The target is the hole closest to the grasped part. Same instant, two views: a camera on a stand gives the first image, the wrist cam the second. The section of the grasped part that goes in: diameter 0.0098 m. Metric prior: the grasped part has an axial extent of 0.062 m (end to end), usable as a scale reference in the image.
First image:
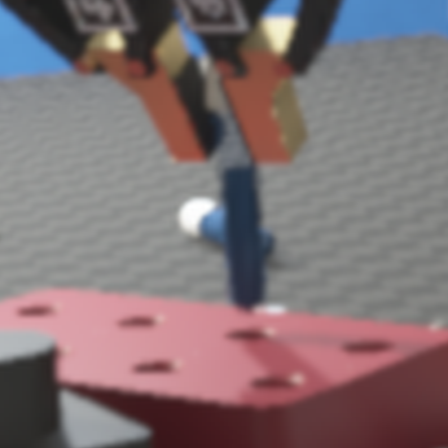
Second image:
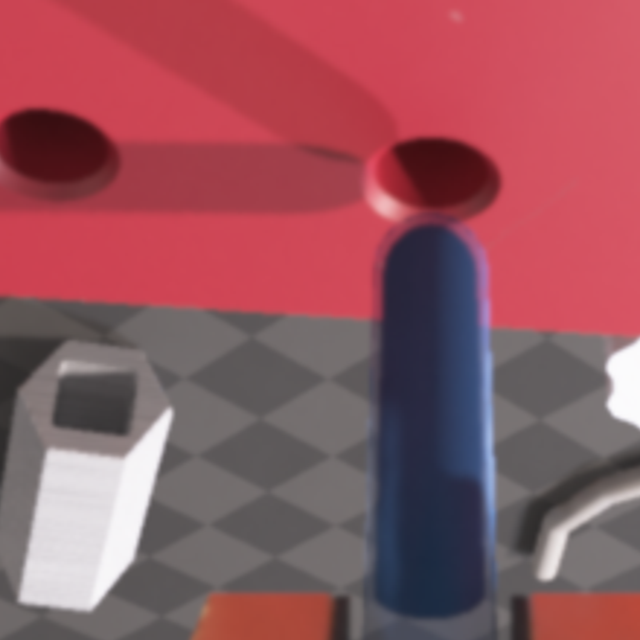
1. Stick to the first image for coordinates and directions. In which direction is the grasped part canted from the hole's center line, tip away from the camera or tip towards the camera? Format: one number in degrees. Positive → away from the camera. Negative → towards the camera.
0
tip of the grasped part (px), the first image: (249, 313)
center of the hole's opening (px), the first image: (250, 334)
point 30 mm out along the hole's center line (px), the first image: (241, 208)
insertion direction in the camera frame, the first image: [0.08, 0.97, 0.21]
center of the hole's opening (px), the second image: (431, 183)
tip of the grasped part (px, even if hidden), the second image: (430, 225)
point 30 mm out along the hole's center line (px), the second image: (431, 479)
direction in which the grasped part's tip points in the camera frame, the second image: [0.00, -0.71, 0.71]
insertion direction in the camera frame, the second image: [0.00, -0.71, 0.71]
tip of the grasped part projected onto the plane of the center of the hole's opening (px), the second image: (430, 181)
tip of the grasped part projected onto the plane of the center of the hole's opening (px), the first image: (250, 334)
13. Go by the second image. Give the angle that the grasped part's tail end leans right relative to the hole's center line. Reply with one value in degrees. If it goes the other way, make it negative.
0
